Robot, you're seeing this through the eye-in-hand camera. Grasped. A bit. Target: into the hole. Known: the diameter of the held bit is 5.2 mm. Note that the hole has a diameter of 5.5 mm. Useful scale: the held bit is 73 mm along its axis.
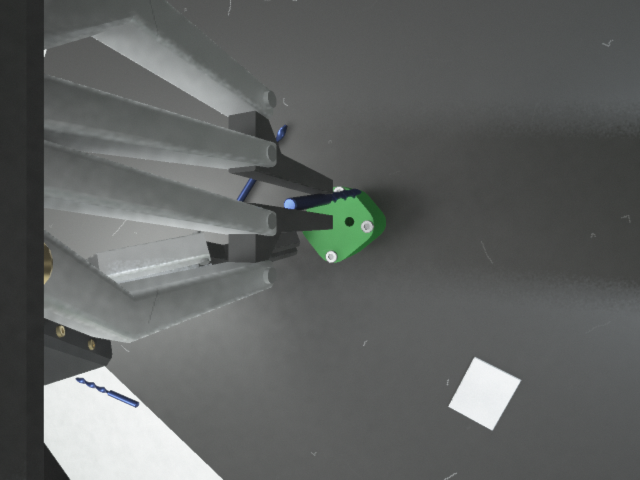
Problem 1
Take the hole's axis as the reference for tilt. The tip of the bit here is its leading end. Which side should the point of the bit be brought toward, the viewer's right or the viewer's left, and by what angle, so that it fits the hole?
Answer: The viewer's left, 5°

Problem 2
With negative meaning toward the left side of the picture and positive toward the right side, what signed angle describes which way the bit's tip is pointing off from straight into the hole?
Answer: +5°

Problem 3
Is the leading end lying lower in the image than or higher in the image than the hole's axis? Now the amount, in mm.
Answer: 15.4 mm higher

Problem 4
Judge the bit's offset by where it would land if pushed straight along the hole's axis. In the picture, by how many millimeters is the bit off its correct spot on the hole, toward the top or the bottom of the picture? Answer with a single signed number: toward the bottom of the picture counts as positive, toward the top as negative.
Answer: -15.4 mm

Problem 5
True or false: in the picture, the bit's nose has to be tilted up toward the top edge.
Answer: False

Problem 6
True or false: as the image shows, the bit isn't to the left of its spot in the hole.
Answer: True

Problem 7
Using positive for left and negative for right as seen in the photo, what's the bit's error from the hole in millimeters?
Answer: -5.3 mm
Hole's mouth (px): (349, 221)
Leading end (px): (357, 193)
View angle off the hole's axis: 15°
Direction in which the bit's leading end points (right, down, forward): [0.41, -0.17, 0.89]
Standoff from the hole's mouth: 4.6 mm
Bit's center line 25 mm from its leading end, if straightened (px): (344, 190)
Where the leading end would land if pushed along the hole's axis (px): (359, 193)
